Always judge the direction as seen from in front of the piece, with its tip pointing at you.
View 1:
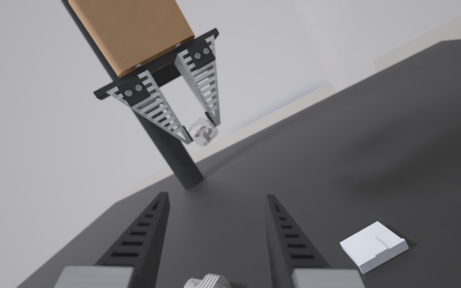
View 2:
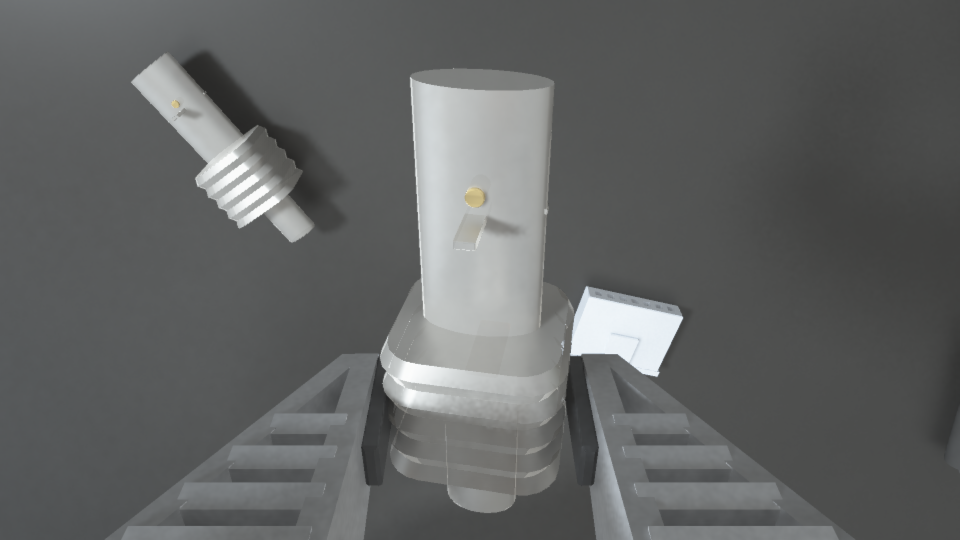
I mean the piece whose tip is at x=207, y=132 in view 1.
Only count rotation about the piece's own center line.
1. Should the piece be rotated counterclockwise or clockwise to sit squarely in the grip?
Clockwise
